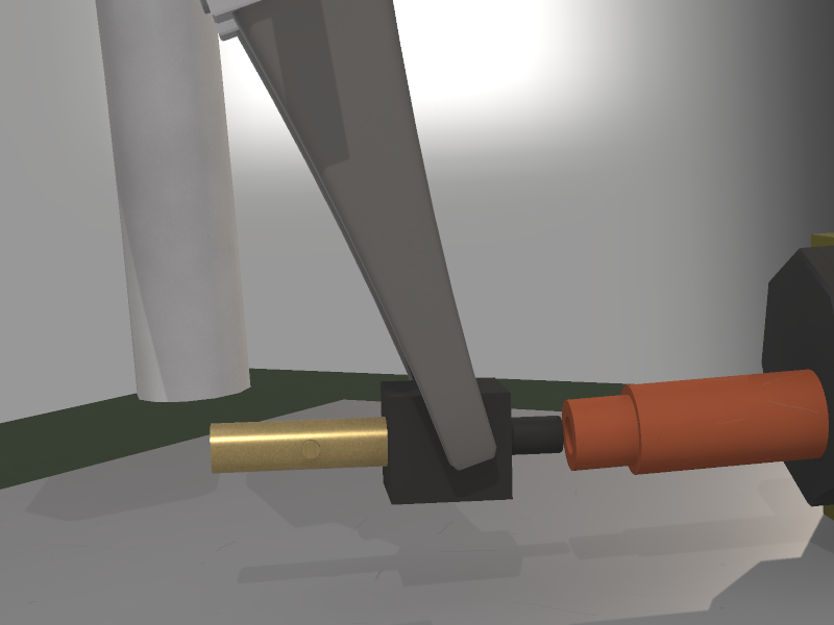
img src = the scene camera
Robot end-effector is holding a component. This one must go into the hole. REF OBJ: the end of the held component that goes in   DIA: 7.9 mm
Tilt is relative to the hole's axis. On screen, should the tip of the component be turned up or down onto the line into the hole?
up
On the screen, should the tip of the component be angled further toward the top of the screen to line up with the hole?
Yes
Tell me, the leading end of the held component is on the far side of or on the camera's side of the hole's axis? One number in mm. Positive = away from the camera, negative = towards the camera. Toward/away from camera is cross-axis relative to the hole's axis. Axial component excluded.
1
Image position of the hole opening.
(568, 435)
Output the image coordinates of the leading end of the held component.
(560, 434)
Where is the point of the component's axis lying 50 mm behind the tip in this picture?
(321, 443)
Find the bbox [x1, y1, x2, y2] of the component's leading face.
[556, 415, 563, 452]
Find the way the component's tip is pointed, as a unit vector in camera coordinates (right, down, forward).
[0.99, -0.03, 0.10]
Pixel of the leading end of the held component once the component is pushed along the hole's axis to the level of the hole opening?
(567, 433)
